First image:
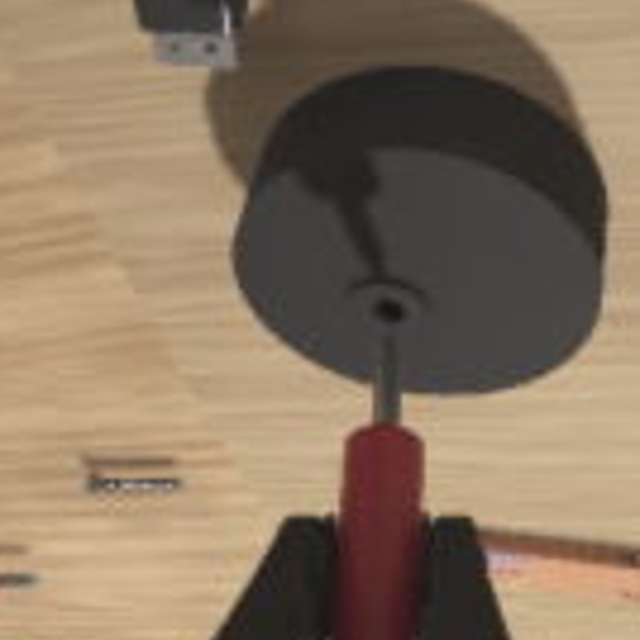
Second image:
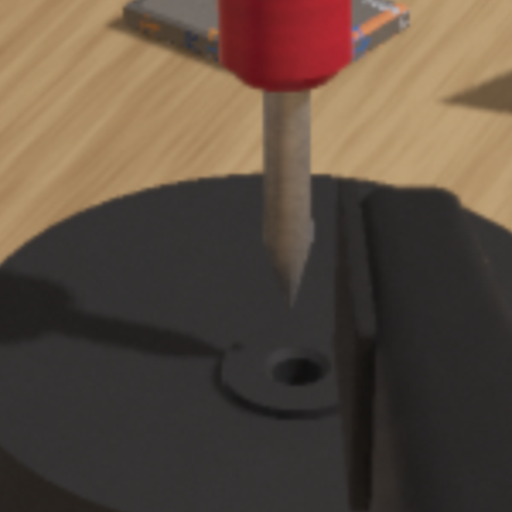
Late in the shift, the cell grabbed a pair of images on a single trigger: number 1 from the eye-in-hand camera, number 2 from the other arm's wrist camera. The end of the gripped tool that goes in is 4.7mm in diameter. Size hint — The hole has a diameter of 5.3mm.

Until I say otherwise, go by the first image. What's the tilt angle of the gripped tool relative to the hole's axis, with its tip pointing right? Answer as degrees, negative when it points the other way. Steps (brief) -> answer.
Tip at (390, 331)
50 mm back along its center line: (378, 568)
If it were straight, that would be at (340, 581)
The difference has a component of 34.4 px right
At about 6.56 px/mm, that's 34.4 / 6.56 = 5.2 mm
Its back end leans asin(5.2 / 50) = 6° that way, so its tip points left
So: -6
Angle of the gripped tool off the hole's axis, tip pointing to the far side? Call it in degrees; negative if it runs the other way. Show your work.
If it were straight, the gripped tool would be seen about 52° from end-on
It's seen about 46° from end-on
Its back end leans 52 - 46 = 6° to the near side, so its tip points to the far side
So: 6
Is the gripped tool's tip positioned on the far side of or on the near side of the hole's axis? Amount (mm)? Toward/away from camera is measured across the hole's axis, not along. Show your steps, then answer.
The first image: tip at (390, 331), hole at (388, 311)
The second image: tip at (289, 305), hole at (297, 366)
Let g be the gap along the axis, d the offset away from the first image's camera, and s the offset to the right in the first image
s ≈ 1.1 mm
In the first image it looks 3.3 mm out along the axis: 0.78 g + 0.63 d = 3.3
In the second image it looks 6.2 mm out along the axis: 0.82 g - 0.4 d + 0.41 s = 6.2
Solving: g = 6.0 mm, d = -2.1 mm
So: 2.1 mm to the near side
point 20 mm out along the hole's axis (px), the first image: (369, 400)
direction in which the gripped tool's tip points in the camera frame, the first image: [0.00, -0.79, 0.61]
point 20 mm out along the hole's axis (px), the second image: (296, 198)
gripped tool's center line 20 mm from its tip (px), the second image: (286, 121)
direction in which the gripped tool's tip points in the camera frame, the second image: [0.03, 0.94, 0.35]
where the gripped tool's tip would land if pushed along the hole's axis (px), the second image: (289, 353)
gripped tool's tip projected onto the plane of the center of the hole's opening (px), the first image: (395, 305)
